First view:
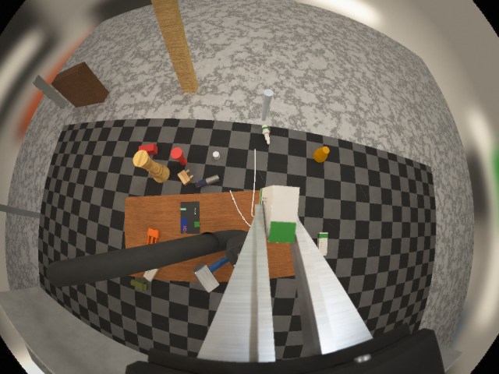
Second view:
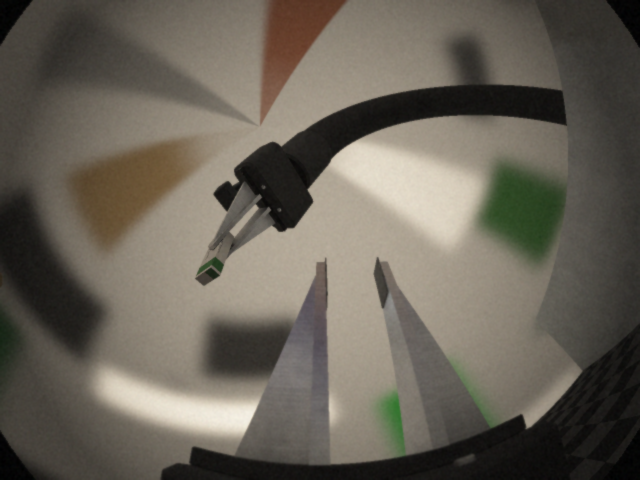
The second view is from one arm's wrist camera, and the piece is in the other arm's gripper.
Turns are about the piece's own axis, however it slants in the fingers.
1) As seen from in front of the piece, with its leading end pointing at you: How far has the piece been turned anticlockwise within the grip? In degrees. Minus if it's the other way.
5
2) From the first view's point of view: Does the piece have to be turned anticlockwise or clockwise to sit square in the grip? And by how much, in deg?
anticlockwise, 5°
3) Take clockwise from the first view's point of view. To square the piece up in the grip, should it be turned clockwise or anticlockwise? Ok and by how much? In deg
anticlockwise, 5°
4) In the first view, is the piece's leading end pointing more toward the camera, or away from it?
away
